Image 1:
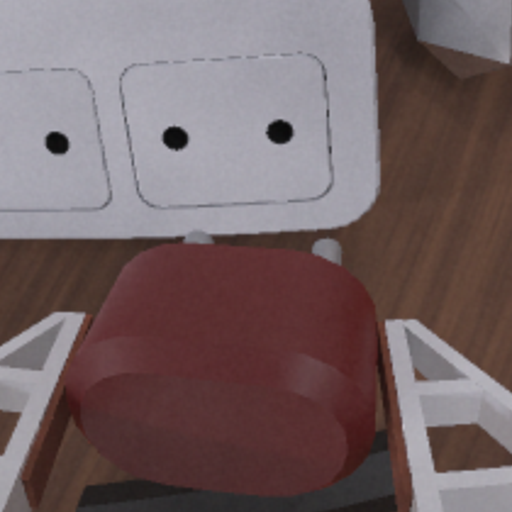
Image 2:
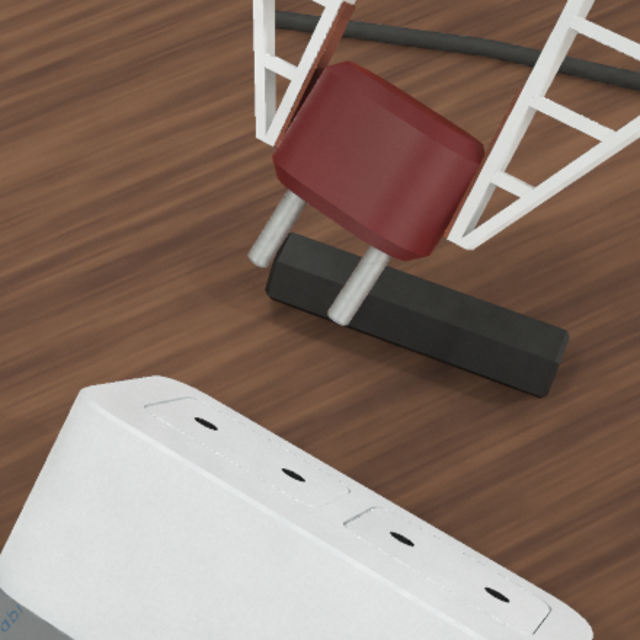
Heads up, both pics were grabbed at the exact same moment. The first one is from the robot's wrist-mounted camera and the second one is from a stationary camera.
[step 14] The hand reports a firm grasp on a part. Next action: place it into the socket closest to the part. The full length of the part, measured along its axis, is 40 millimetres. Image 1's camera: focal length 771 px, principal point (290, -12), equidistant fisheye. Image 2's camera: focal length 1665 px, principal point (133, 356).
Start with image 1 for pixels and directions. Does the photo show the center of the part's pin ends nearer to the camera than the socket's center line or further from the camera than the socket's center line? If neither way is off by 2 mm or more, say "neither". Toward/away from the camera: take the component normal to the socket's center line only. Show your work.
Image 1: tip at (262, 245), socket at (227, 135)
Image 2: tip at (295, 291), socket at (249, 449)
Let g be the gap along the axis, d the offset away from image 1's camera, and s the offset to the right in image 1
s ≈ 7.8 mm
In image 1 it looks 15.3 mm out along the axis: 0.44 g + 0.9 d - 0.06 s = 15.3
In image 2 it looks 29.7 mm out along the axis: 0.97 g + 0.21 d + 0.1 s = 29.7
Solving: g = 29.1 mm, d = 3.3 mm
Answer: further
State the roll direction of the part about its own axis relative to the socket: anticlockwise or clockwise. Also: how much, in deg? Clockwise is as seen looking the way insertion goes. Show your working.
Across its tip, its midline runs from (186, 239) to (341, 249)
Matched to the socket, that would run from (187, 244) to (341, 244)
So it's rolled about 4° clockwise
Answer: 4° clockwise
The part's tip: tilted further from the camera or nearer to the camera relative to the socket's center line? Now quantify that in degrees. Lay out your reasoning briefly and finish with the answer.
If it were straight, the part would be seen about 34° from end-on
It's seen about 33° from end-on
Its rear end leans 34 - 33 = 1° nearer to the camera, so its tip points further from the camera
Answer: 1° further
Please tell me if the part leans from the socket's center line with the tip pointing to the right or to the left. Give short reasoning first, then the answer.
Tip at (262, 245)
30 mm back along its center line: (227, 378)
If it were straight, that would be at (254, 384)
The difference has a component of 27.9 px to the left
At about 8.72 px/mm, that's 27.9 / 8.72 = 3.2 mm
Its rear end leans asin(3.2 / 30) = 6° that way, so its tip points to the right
Answer: right
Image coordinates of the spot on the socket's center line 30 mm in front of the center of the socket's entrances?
(211, 223)
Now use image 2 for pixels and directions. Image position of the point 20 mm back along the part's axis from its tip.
(353, 199)
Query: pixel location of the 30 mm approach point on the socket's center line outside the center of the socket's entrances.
(323, 305)
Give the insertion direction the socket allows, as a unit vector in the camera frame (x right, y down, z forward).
[-0.43, 0.88, 0.22]
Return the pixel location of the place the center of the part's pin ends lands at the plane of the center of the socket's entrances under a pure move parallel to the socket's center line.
(226, 428)
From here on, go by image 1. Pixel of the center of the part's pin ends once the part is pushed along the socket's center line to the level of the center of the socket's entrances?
(268, 157)
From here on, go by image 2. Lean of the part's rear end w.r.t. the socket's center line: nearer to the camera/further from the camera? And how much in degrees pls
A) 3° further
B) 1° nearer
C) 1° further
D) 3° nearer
D
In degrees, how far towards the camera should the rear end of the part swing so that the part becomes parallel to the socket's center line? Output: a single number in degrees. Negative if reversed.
-3
